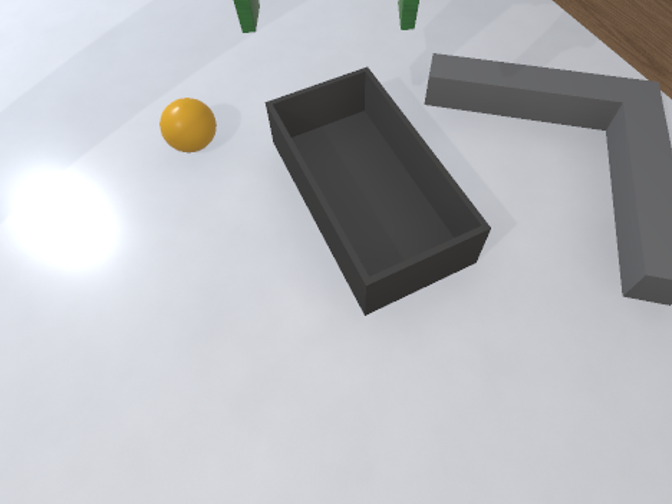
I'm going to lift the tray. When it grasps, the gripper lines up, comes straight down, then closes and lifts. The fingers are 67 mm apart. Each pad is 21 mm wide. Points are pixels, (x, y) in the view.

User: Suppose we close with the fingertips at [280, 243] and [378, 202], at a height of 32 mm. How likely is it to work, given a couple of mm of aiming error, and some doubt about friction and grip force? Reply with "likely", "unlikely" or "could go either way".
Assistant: likely
